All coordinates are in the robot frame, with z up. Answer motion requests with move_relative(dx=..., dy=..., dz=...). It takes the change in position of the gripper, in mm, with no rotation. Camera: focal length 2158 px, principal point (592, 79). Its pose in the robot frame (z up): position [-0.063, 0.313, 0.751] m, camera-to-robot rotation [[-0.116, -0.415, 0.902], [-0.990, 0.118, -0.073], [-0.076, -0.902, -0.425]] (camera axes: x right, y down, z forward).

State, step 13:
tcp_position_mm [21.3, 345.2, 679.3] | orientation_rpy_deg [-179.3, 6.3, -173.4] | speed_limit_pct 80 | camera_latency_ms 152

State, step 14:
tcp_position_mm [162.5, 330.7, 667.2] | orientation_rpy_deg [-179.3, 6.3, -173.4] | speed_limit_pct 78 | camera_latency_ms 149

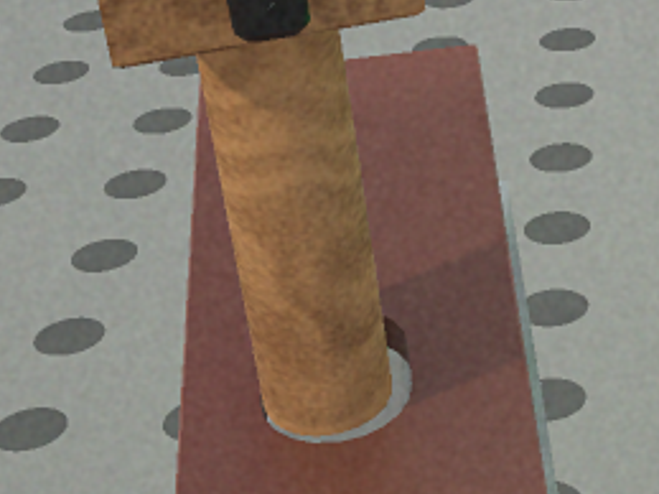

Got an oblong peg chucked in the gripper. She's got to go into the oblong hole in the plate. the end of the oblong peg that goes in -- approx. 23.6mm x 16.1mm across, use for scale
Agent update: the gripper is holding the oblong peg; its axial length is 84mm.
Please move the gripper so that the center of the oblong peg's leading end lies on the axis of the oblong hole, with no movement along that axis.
move_relative(dx=0.2, dy=-1.4, dz=0.0)
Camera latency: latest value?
149 ms
